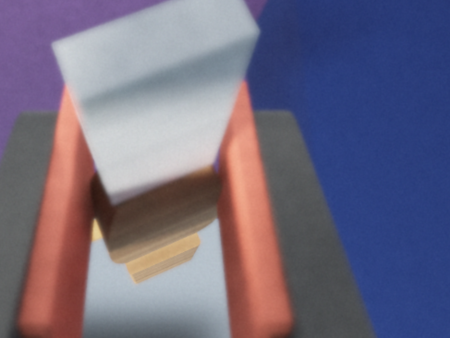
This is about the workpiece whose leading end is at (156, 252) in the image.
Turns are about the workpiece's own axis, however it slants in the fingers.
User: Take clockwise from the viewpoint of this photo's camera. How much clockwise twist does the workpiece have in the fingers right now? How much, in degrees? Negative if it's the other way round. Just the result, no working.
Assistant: -23
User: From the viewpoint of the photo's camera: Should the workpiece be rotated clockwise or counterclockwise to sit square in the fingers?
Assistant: clockwise
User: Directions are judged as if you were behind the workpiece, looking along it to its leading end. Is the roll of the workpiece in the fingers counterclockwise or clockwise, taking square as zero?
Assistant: counterclockwise
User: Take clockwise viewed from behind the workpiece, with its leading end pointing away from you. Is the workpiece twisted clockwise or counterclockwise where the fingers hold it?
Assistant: counterclockwise
